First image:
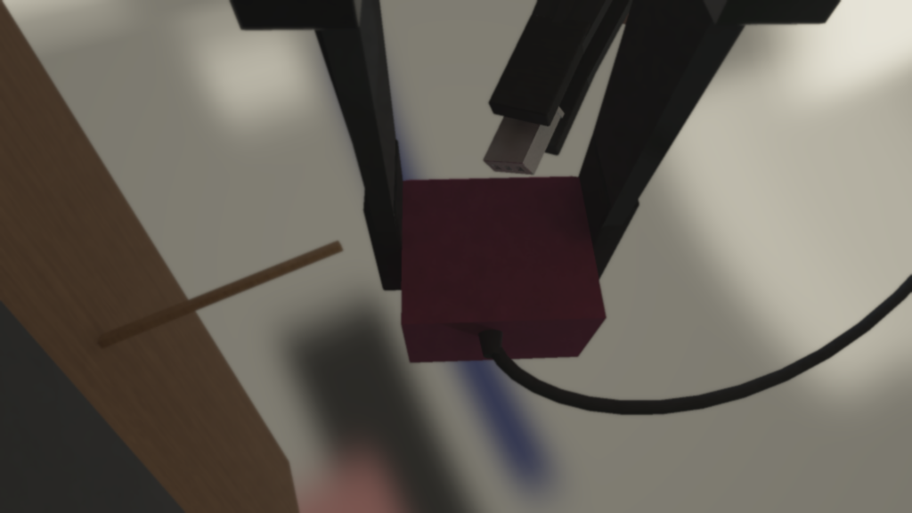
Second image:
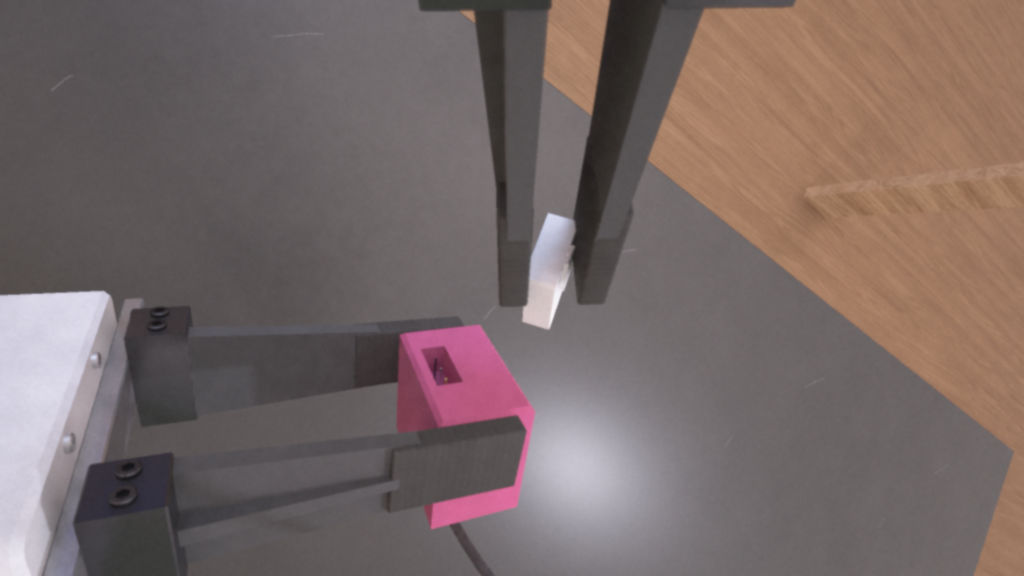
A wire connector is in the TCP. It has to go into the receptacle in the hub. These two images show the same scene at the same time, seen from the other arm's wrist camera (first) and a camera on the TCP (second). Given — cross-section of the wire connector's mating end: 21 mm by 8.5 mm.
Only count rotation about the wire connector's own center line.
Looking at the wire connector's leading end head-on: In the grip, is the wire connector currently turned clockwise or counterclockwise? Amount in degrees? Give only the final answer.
21 degrees counterclockwise
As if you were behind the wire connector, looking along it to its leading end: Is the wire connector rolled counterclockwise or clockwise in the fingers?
Clockwise
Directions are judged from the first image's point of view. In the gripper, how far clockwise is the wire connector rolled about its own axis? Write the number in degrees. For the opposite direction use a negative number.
-21
